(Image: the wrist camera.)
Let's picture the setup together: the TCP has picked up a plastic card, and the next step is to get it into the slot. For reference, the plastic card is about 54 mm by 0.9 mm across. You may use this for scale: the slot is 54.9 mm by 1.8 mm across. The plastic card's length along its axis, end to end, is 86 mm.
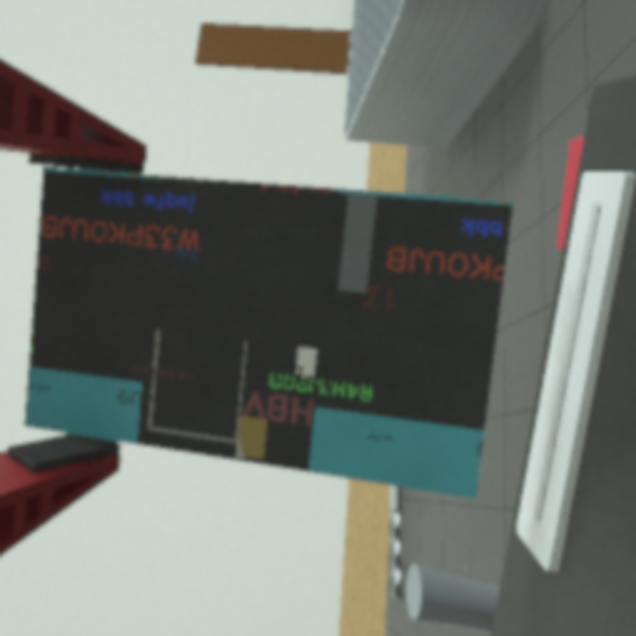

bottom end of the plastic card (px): (494, 352)
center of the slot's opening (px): (565, 368)
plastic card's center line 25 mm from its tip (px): (346, 334)
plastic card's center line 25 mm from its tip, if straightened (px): (346, 331)

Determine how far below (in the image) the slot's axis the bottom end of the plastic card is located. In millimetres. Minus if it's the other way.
-1.0

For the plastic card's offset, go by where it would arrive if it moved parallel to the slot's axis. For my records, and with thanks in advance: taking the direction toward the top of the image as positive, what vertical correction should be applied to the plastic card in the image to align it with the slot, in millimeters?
-1.0 mm

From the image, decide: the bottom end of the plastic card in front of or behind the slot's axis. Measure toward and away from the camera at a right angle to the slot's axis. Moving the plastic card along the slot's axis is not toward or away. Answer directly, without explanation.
behind

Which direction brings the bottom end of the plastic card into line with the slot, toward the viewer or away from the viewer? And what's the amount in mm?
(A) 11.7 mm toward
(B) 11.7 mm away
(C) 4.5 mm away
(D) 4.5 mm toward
D

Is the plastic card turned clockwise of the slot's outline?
No.

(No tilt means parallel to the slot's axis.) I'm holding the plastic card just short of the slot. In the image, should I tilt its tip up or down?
Down

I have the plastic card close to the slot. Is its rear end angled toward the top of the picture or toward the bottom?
Bottom
